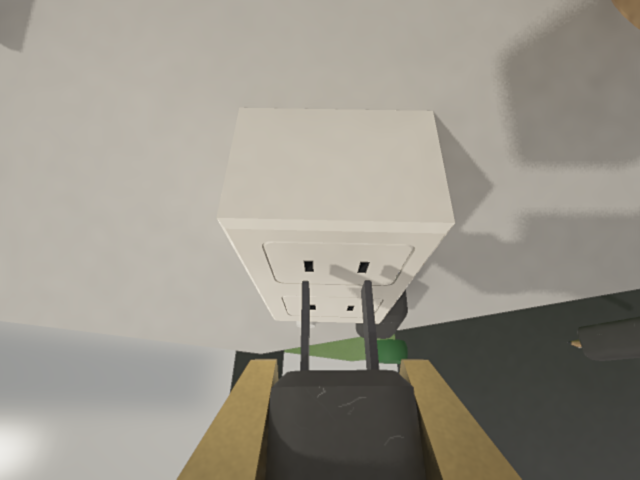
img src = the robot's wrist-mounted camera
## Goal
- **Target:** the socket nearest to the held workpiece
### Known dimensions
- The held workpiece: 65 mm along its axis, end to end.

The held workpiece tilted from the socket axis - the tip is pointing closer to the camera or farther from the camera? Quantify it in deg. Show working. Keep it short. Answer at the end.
If it were straight, the held workpiece would be seen about 71° from end-on
It's seen about 70° from end-on
Its back end leans 71 - 70 = 1° closer to the camera, so its tip points farther from the camera
=> Farther, 1°

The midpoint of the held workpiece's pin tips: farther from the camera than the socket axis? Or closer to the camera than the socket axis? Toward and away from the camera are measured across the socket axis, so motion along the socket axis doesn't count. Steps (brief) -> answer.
Tip at (335, 284), socket at (336, 267)
Gap along the axis ≈ 5.8 mm
Pushed straight in, it lands at (336, 259)
Its miss has a component of 7.5 px closer to the camera
Scale that way ≈ 1.73 px/mm
Offset = 7.5 / 1.73 = 4.3 mm
=> Closer

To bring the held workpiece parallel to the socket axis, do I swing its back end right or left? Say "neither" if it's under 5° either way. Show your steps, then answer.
Tip at (335, 284)
30 mm back along its center line: (341, 454)
If it were straight, that would be at (335, 454)
The difference has a component of 6.4 px right
At about 5.95 px/mm, that's 6.4 / 5.95 = 1.1 mm
Its back end leans asin(1.1 / 30) = 2° that way, so its tip points left
=> neither
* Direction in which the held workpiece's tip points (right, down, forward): [-0.01, -0.89, 0.46]
